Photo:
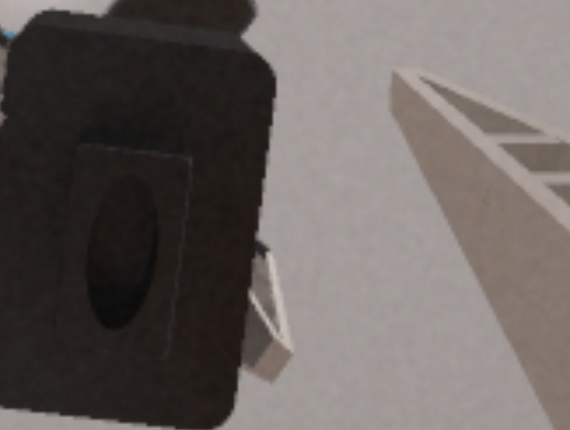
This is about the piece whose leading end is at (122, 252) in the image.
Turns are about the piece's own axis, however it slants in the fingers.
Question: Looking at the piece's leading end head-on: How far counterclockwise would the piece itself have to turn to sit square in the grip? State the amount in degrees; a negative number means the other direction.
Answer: -31

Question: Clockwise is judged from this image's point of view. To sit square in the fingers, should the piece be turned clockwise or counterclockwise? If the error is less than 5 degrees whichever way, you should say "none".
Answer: clockwise

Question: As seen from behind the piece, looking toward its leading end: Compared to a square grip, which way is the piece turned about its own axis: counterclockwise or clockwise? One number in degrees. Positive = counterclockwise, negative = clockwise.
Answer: -31

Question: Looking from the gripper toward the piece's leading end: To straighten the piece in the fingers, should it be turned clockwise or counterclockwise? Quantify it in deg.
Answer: 31 degrees counterclockwise
